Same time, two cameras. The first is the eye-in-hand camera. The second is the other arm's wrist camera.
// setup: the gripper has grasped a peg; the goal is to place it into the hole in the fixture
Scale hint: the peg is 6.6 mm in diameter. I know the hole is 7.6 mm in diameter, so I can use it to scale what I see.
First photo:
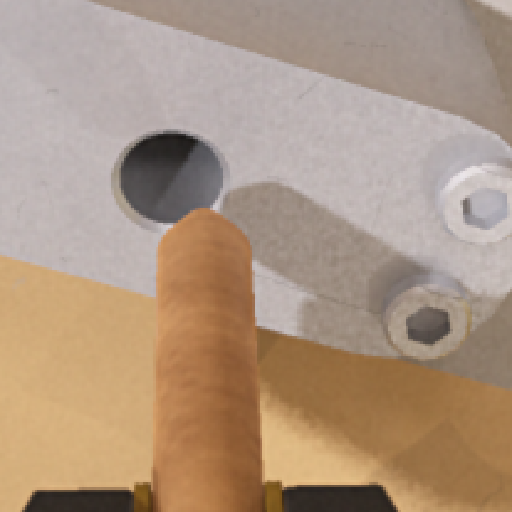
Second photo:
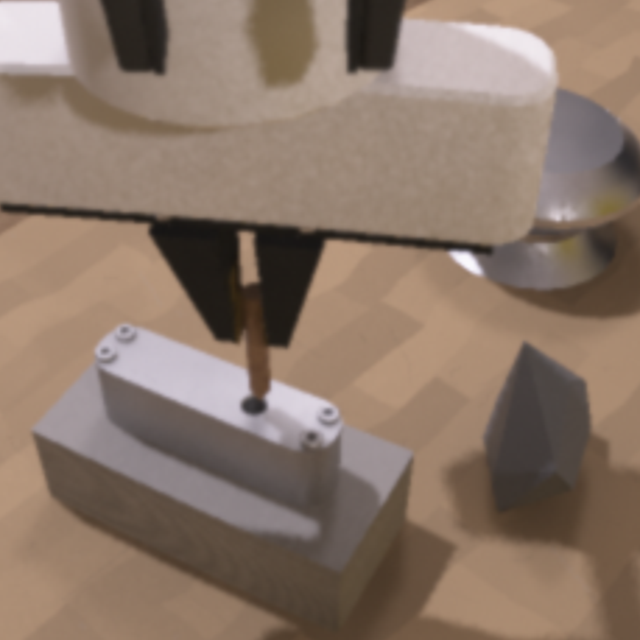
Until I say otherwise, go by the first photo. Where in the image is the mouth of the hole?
(171, 182)
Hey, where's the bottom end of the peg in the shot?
(203, 223)
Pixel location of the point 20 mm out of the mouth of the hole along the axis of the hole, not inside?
(170, 333)
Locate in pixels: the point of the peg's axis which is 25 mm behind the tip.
(207, 455)
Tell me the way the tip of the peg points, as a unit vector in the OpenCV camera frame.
[-0.02, -0.62, 0.78]
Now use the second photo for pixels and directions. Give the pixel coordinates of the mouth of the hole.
(254, 404)
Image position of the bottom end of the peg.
(260, 395)
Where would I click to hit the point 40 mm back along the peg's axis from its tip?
(254, 302)
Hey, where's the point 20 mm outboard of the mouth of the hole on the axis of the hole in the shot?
(251, 358)
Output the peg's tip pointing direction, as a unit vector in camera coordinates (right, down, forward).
[0.02, 0.67, 0.74]
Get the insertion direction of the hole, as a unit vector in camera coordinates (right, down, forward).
[0.01, 0.72, 0.69]
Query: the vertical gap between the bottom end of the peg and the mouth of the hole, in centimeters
0.51 cm
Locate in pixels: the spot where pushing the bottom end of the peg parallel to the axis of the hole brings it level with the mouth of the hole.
(261, 407)
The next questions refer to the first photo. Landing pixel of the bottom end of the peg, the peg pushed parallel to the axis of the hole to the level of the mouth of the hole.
(202, 188)
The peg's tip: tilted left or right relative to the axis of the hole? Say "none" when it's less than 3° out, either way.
none
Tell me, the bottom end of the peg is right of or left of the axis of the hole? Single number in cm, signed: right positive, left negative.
+0.23
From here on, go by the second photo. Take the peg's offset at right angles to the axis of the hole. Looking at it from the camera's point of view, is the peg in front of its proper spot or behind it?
front
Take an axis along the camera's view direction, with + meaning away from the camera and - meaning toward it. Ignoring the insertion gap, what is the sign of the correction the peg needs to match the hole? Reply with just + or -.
+
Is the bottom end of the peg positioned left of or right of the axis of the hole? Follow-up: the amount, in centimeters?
Right, 0.21 cm
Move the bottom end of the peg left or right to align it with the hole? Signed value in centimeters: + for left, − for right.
+0.21
